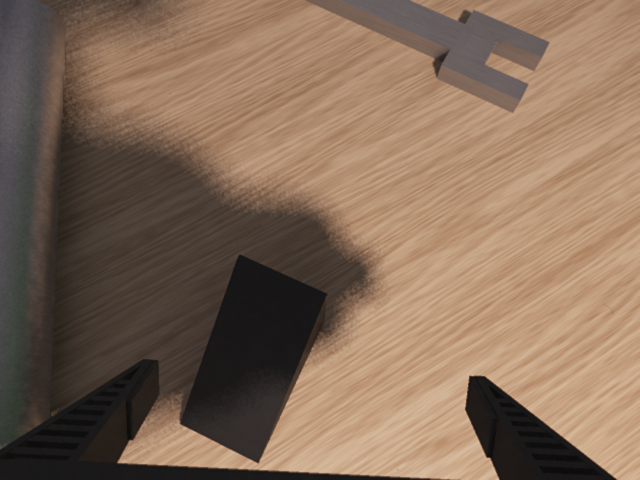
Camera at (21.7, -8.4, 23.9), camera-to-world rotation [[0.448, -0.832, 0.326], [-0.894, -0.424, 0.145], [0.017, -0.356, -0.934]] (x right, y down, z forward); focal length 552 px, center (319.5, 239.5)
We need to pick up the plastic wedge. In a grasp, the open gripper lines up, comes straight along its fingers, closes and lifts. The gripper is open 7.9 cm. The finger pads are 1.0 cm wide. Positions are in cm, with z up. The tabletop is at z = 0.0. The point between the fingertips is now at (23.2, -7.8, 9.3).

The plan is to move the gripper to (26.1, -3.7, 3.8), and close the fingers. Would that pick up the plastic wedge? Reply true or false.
true

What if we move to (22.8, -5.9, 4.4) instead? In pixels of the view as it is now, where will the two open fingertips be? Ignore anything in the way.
(143, 381) and (374, 392)

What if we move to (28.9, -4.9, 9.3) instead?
(182, 158) and (447, 171)

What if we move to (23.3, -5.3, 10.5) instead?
(62, 319) and (386, 335)

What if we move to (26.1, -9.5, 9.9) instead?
(270, 302) and (575, 317)
